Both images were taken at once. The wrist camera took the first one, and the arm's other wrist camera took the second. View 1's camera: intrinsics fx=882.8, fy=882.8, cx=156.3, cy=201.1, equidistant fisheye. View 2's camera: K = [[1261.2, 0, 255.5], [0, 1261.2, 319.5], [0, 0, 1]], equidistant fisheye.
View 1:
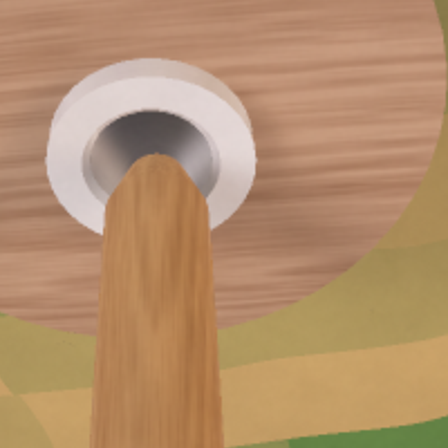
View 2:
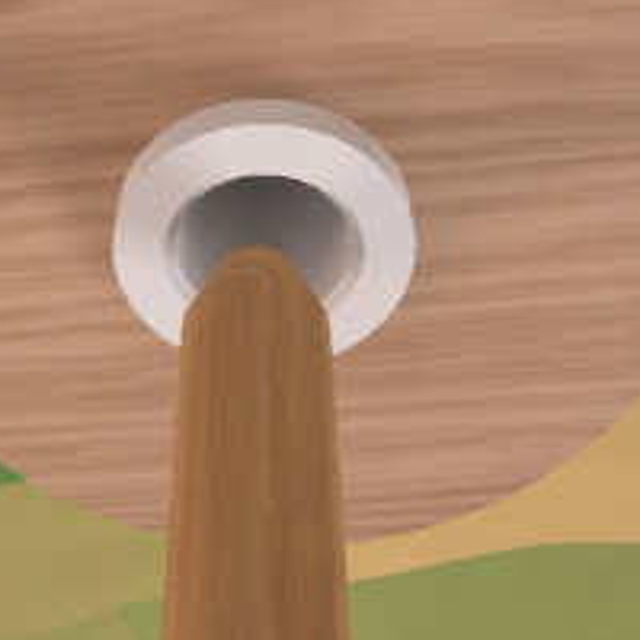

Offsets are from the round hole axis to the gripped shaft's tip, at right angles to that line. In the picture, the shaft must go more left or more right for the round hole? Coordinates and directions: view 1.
More left
